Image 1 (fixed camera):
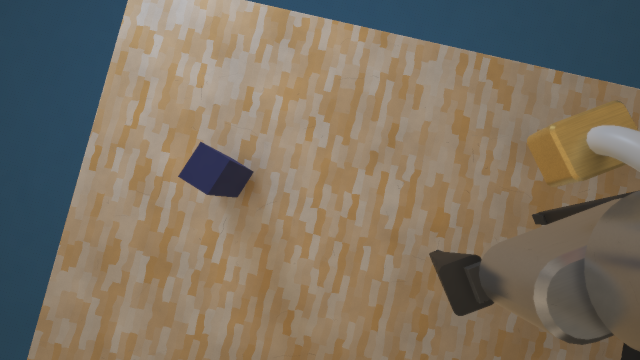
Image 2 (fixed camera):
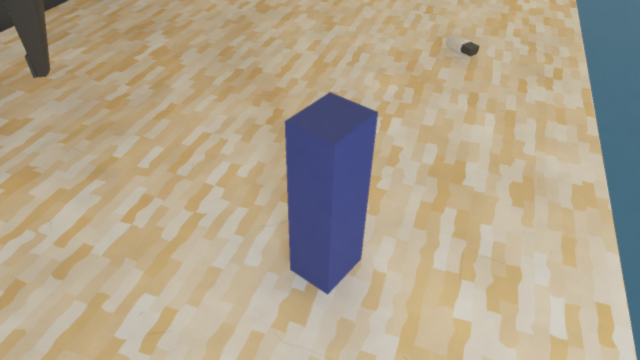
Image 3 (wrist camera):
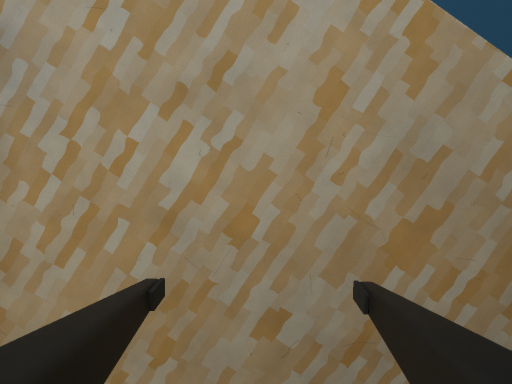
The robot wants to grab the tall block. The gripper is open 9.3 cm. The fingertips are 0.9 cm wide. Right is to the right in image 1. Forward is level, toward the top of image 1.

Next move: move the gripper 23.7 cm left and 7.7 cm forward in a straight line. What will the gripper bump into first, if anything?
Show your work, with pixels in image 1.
Path of the gripper's tip: (486, 236) to (231, 154)
Height above the table: 7.5 cm to 7.5 cm
After 19.3 cm, a finger hits the tall block at (212, 185).
Answer: The tall block
